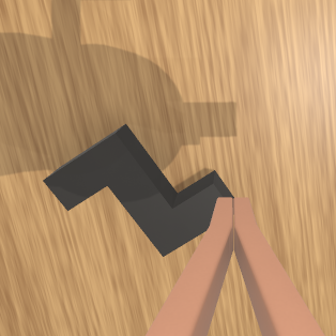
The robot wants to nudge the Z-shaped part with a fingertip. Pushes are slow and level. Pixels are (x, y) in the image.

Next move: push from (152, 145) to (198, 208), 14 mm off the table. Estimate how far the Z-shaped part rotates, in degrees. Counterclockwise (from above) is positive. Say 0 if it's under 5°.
-14
